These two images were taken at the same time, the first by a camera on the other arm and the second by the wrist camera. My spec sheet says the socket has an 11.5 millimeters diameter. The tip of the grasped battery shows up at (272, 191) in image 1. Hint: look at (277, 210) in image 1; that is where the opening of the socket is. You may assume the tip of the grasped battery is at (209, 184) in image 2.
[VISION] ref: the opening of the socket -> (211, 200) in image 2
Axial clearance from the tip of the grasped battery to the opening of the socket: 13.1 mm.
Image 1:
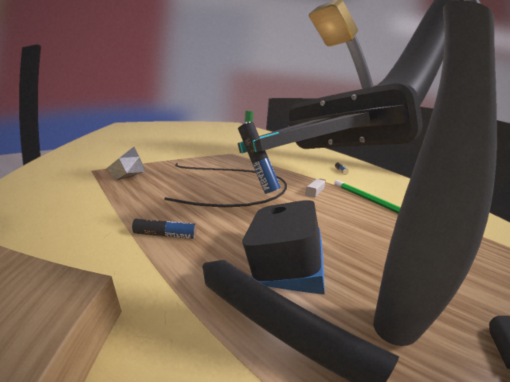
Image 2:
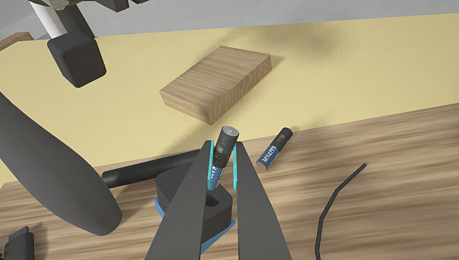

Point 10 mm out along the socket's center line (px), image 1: (273, 195)
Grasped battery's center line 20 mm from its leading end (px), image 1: (260, 160)
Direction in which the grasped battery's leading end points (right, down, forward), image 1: [0.38, 0.92, 0.04]
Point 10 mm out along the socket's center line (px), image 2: (211, 189)
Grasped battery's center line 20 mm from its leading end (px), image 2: (218, 162)
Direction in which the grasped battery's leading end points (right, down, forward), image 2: [-0.30, 0.80, 0.52]
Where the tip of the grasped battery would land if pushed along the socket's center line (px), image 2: (209, 198)
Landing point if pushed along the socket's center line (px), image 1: (277, 211)
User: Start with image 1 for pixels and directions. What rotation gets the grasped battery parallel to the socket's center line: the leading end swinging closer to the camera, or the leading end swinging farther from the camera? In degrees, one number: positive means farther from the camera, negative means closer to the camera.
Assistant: +13
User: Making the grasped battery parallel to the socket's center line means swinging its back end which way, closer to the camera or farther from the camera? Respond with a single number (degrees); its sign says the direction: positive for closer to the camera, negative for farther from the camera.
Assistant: +13
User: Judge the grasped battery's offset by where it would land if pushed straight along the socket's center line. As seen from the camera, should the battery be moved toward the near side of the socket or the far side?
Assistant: far
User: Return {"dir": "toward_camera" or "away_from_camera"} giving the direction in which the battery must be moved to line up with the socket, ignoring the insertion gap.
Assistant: {"dir": "away_from_camera"}
